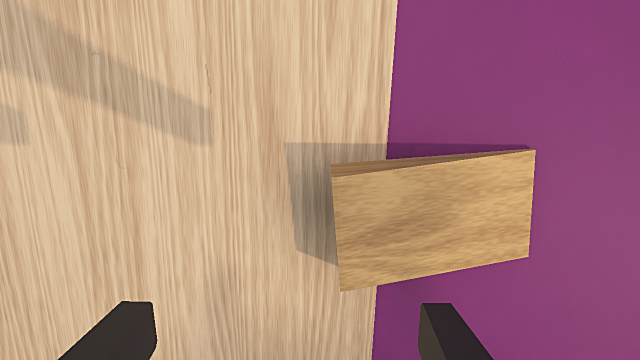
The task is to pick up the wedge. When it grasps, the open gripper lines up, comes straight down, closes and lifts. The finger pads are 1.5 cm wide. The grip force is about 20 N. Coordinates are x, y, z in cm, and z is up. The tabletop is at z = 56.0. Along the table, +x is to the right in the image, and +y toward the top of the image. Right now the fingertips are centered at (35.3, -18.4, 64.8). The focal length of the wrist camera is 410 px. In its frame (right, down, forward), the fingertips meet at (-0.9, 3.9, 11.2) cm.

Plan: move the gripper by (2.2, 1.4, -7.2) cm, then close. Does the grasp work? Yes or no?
No
